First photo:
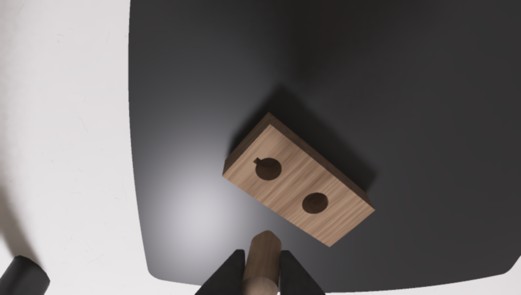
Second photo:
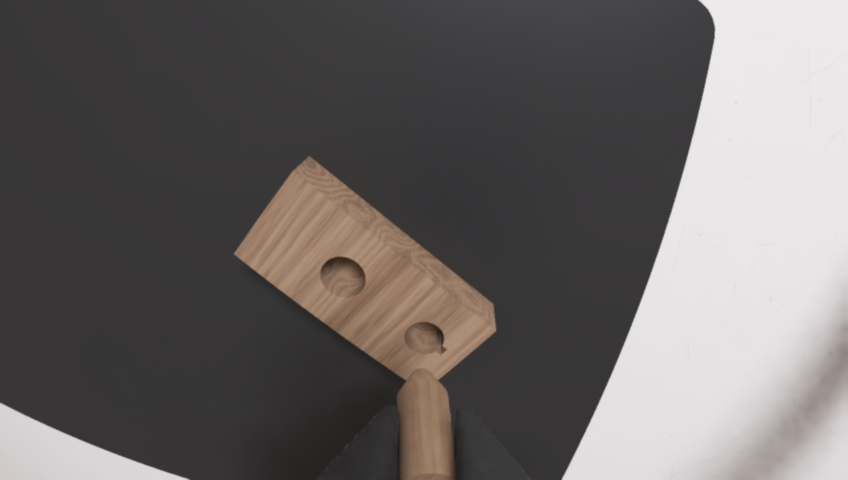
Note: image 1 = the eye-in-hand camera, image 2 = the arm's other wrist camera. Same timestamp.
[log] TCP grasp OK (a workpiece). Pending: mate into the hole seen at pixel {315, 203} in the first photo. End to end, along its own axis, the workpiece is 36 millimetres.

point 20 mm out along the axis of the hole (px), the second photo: (328, 309)

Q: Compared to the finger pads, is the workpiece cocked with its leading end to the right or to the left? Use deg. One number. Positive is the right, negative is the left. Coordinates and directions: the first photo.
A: 5
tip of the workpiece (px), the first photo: (267, 235)
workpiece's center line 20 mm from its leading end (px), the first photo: (263, 262)
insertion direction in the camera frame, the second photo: [0.06, -0.41, 0.91]
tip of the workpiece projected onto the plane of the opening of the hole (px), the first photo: (265, 190)
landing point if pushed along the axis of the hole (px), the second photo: (428, 306)

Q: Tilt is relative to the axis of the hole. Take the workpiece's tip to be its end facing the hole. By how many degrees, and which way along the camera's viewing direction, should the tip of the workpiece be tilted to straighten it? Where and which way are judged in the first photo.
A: 10° toward the camera

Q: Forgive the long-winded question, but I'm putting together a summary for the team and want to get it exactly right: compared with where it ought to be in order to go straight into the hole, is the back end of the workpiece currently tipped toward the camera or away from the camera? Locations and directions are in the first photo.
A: Toward

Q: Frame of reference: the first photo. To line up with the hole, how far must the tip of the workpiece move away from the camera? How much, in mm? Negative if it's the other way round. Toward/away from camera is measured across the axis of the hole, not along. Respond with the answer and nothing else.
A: 15.2

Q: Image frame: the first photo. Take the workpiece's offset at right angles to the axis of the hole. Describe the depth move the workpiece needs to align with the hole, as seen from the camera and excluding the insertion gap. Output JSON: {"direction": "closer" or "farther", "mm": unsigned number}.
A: {"direction": "farther", "mm": 15.2}

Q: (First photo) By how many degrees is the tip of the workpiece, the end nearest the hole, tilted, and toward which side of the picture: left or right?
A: 5° to the right
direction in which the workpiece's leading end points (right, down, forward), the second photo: [-0.06, -0.54, 0.84]
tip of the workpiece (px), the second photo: (421, 374)
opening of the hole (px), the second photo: (342, 277)

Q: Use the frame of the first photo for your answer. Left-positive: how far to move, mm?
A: -26.6 mm
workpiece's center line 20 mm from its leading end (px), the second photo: (425, 433)
